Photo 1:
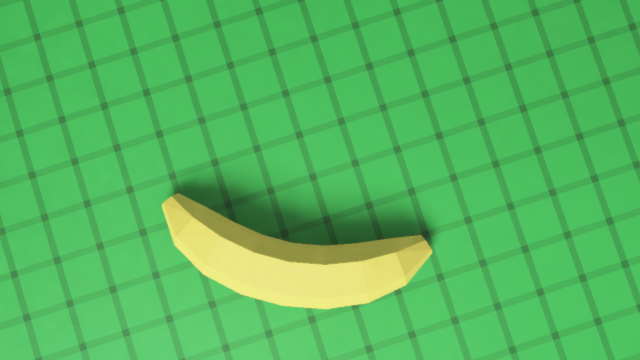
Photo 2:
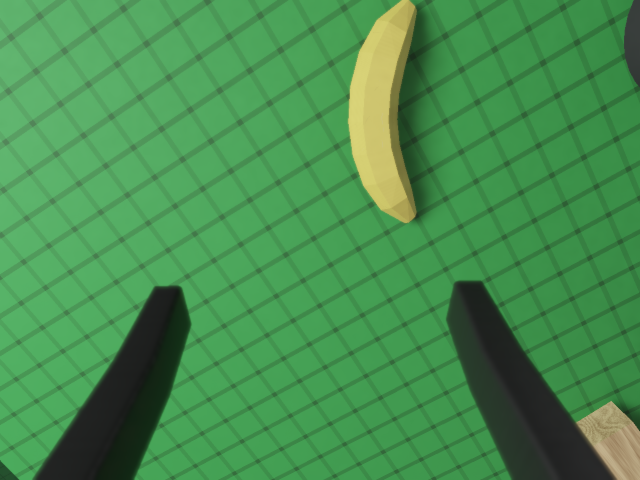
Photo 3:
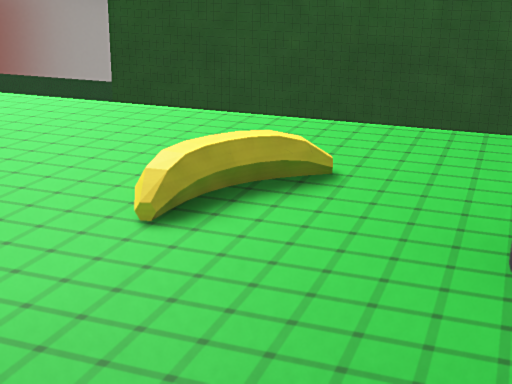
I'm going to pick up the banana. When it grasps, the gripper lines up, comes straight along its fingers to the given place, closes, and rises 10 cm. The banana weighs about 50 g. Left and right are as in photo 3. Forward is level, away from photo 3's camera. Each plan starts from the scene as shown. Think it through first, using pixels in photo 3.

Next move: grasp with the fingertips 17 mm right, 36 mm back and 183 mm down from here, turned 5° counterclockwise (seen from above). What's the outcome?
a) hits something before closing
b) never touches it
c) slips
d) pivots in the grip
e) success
Open fingertips: [100, 199] and [182, 233]
Their height above the table: -5 mm
Way in: a finger hits the table at [173, 231].
Answer: a

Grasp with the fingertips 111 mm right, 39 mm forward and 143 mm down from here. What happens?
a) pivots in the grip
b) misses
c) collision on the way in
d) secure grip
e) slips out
Open fingertips: [284, 99] and [367, 117]
Their height above the table: 34 mm
Way in: clear.
Between the pads: nothing. They close 25 mm to the side of it.
Answer: b

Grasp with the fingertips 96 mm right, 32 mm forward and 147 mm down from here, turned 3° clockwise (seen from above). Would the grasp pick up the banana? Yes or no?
Open fingertips: [261, 106] and [337, 126]
Their height above the table: 30 mm
Way in: clear.
Between the pads: nothing. They close 8 mm short of it.
Answer: No

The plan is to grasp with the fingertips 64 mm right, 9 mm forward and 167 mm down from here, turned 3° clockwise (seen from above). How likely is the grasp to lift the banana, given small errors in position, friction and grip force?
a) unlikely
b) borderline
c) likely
Open fingertips: [205, 148] and [277, 175]
Their height above the table: 10 mm
Way in: clear.
The fingers overlap it by 18 mm from their tips.
Width at the pads: 28 mm
Once gripped, the pads press on it head-on.
Weight: about 50 g
Center of mass: [225, 164]
The pads can hold that.
Answer: c

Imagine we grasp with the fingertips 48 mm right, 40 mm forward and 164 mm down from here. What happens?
Open fingertips: [180, 130] and [248, 152]
Their height above the table: 14 mm
Way in: a finger hits the banana at [233, 136].
Answer: A finger hits the banana on the way in.
